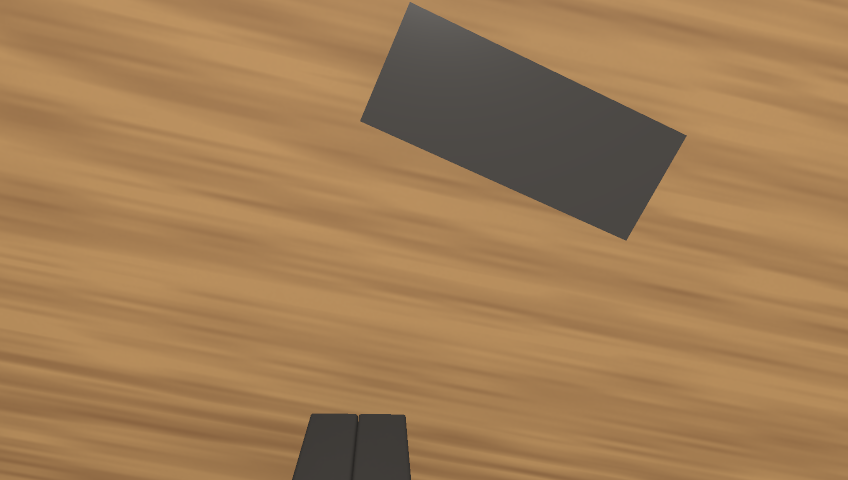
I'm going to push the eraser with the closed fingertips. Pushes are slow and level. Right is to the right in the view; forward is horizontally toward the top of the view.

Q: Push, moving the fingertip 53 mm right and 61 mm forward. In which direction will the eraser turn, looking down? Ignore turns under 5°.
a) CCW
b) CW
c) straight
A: a
